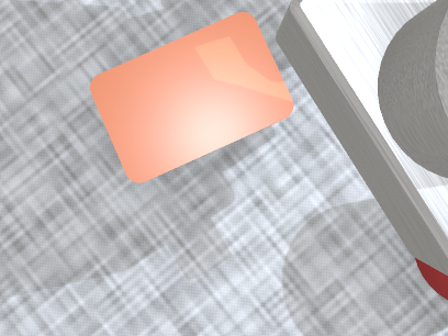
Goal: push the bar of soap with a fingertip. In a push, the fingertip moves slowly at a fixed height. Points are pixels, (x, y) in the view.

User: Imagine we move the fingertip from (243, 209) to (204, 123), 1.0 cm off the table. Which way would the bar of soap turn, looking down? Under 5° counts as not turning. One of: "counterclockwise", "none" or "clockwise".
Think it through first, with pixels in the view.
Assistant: In the view, it goes mostly up.
The center of mass is at (192, 98).
The push's line passes through the center of mass.
Pushing up, through the center of mass, slides it with almost no turn.
Answer: none
